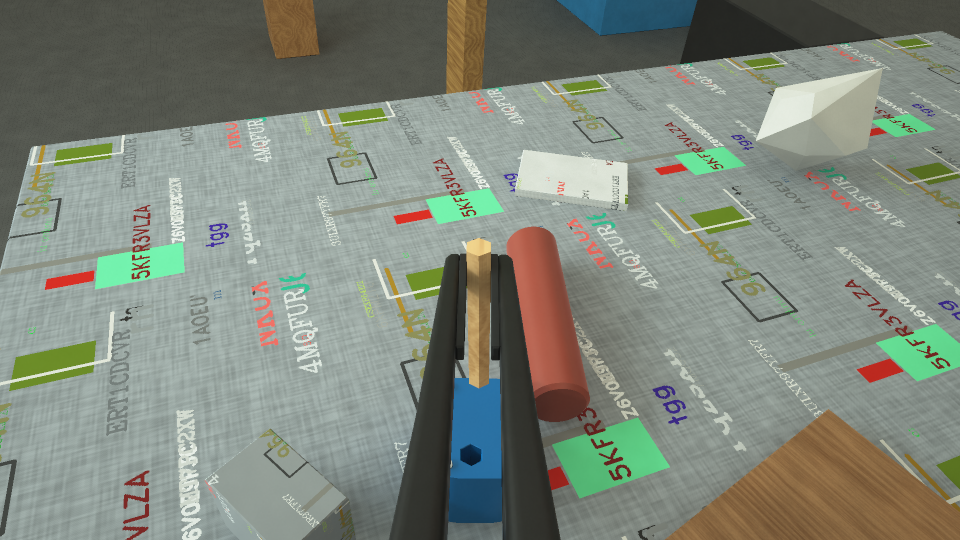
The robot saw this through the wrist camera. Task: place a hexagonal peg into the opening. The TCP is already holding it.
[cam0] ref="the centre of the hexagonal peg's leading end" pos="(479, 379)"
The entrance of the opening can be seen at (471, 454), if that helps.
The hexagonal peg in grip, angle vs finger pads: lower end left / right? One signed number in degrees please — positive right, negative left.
+1
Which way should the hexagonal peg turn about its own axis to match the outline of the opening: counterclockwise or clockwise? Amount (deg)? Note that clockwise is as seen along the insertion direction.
2° counterclockwise
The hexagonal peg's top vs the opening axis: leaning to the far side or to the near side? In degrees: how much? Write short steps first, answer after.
If it were straight, the hexagonal peg would be seen about 38° from end-on
It's seen about 37° from end-on
Its top leans 38 - 37 = 1° to the near side, so its lower end points to the far side
So: 1° to the near side
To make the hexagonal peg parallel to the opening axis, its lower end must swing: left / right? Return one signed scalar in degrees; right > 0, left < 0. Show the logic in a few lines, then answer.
Lower end at (479, 379)
50 mm back along its center line: (478, 278)
If it were straight, that would be at (487, 277)
The difference has a component of 8.2 px left
At about 3.26 px/mm, that's 8.2 / 3.26 = 2.5 mm
Its top leans asin(2.5 / 50) = 3° that way, so its lower end points right
So: -3
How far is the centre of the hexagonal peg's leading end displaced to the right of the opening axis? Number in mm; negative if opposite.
+0.6
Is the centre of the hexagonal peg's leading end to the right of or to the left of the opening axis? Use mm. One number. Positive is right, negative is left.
+0.6
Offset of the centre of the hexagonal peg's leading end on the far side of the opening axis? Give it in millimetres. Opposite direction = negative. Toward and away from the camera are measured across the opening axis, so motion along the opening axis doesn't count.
+7.3
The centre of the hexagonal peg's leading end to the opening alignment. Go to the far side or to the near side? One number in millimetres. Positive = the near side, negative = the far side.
+7.3
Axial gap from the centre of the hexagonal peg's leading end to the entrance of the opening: 38.4 mm
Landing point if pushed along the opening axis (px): (474, 438)
